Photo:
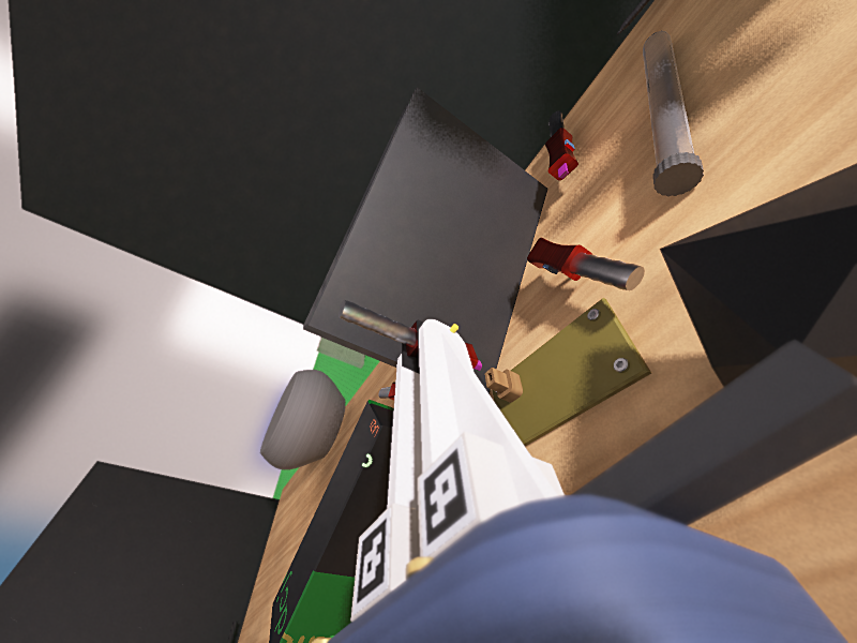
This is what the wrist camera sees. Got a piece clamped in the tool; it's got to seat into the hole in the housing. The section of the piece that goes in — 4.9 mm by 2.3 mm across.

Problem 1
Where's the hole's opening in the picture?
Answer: (489, 377)
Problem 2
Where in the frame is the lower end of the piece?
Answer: (479, 365)
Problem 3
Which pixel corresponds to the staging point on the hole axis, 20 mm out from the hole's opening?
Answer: (450, 360)
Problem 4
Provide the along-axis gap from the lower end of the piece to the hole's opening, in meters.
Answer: 0.0066
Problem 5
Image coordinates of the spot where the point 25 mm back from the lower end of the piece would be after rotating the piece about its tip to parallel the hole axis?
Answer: (429, 342)
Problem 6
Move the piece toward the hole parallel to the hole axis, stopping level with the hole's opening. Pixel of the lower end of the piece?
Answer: (491, 370)
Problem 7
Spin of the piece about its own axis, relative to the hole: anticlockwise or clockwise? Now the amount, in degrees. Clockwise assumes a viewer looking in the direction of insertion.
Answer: Can't tell exactly from this view: somewhere between 12.0 degrees clockwise and 26.0 degrees anticlockwise. A closer look or another angle would help.
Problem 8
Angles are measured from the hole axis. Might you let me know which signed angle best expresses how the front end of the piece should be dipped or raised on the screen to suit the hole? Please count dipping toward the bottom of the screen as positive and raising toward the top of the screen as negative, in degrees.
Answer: +1.8°
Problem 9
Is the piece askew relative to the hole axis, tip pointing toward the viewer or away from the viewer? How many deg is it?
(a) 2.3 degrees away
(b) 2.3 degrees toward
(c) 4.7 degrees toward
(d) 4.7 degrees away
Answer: d
